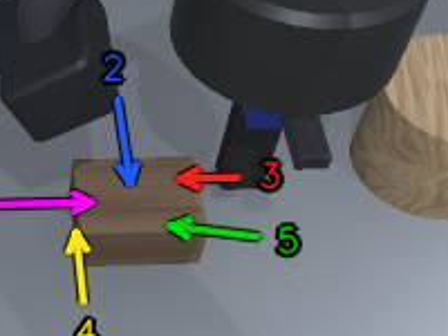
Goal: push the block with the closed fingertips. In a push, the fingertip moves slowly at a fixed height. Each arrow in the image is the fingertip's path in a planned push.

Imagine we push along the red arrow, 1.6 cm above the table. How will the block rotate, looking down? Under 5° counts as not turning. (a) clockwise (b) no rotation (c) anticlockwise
c
